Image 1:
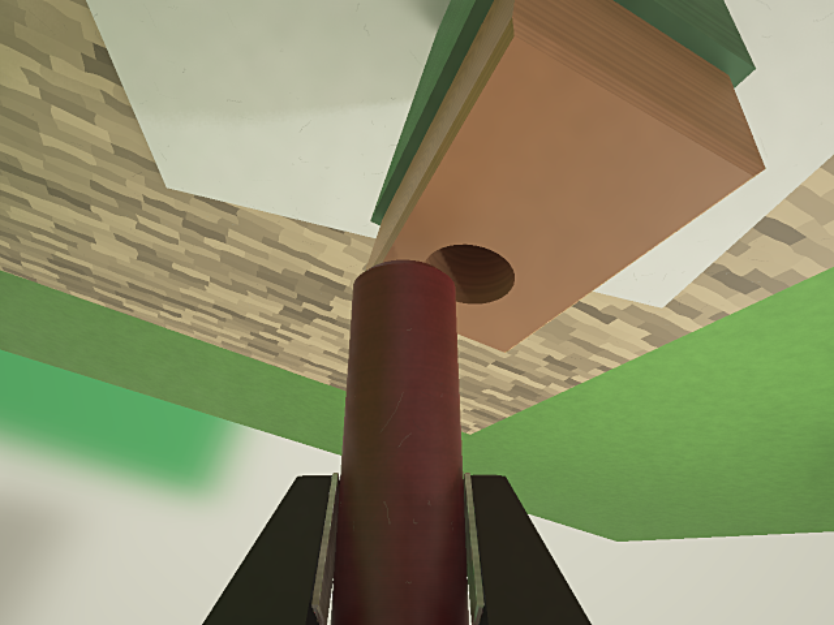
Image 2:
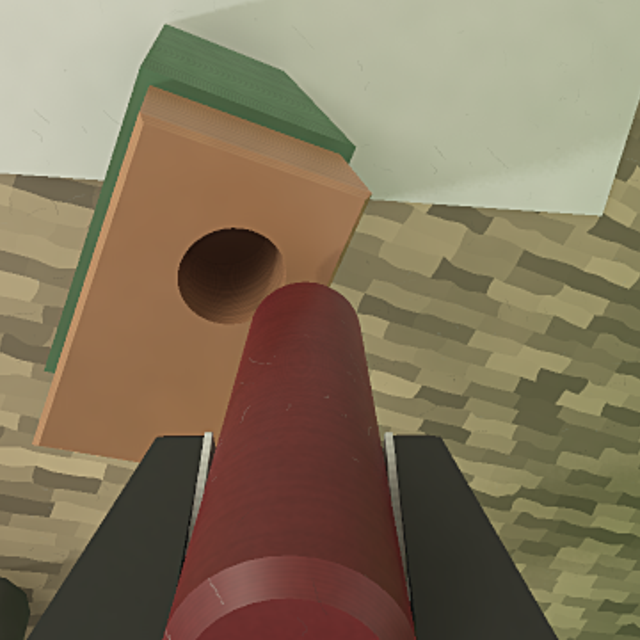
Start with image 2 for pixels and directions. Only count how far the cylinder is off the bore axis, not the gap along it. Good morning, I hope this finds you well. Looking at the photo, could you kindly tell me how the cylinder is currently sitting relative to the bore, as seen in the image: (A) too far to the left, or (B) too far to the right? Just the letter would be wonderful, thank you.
B

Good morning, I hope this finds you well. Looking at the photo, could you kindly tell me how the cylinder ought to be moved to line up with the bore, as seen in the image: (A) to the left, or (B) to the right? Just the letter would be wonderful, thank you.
A

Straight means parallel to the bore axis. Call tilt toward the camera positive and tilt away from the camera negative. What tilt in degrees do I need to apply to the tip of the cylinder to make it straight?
+11°

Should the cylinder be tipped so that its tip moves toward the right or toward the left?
Its tip should move toward the left.

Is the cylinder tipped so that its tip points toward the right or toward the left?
Its tip points toward the right.

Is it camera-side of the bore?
No.

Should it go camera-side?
Yes.

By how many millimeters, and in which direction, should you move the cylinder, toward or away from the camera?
10 mm toward the camera
